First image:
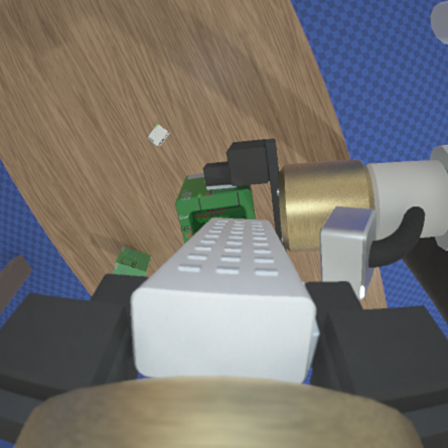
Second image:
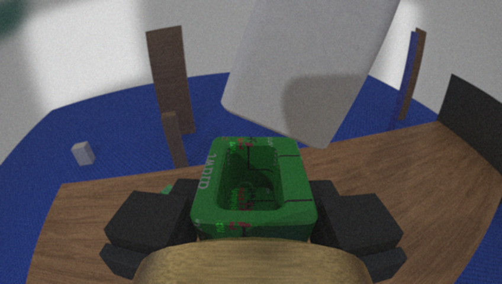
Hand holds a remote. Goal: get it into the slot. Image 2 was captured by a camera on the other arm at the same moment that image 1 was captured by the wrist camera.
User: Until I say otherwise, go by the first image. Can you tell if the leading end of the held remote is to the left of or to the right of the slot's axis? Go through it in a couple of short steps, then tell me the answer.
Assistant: Tip at (239, 236), slot at (218, 224)
Gap along the axis ≈ 33.2 mm
Pushed straight in, it lands at (238, 211)
Its miss has a component of 19.7 px to the right
Scale that way ≈ 1.53 px/mm
Offset = 19.7 / 1.53 = 12.9 mm
Answer: Right
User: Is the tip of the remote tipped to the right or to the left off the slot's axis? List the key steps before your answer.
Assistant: Tip at (239, 236)
50 mm back along its center line: (236, 255)
If it were straight, that would be at (241, 291)
The difference has a component of 6.8 px to the left
At about 2.36 px/mm, that's 6.8 / 2.36 = 2.9 mm
Its back end leans asin(2.9 / 50) = 3° that way, so its tip points to the right
Answer: Right
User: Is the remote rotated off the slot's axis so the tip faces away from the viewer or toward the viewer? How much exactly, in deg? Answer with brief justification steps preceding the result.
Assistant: If it were straight, the remote would be seen about 29° from end-on
It's seen about 9° from end-on
Its back end leans 29 - 9 = 20° toward the viewer, so its tip points away from the viewer
Answer: Away, 20 degrees
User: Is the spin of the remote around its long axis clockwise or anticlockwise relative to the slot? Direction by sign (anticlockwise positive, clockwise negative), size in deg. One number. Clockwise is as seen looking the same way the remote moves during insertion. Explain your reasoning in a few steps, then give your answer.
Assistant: Across its tip, its midline runs from (209, 234) to (269, 237)
Matched to the slot, that would run from (210, 240) to (269, 232)
So it's rolled about 10° clockwise
Answer: -10
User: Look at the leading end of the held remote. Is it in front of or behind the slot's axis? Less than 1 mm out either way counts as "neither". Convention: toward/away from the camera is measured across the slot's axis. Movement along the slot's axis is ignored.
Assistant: In front
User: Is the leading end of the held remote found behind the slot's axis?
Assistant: No
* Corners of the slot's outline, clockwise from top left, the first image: (187, 212), (244, 204), (248, 235), (194, 242)
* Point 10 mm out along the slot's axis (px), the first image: (217, 231)
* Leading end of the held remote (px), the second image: (279, 100)
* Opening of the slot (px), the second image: (251, 170)
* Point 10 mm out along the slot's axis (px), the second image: (251, 148)
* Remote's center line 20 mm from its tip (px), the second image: (314, 22)
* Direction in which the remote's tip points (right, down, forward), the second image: [-0.34, 0.79, 0.51]
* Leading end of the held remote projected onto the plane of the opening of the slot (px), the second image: (271, 198)
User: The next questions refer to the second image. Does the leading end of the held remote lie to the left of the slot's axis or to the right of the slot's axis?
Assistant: Right
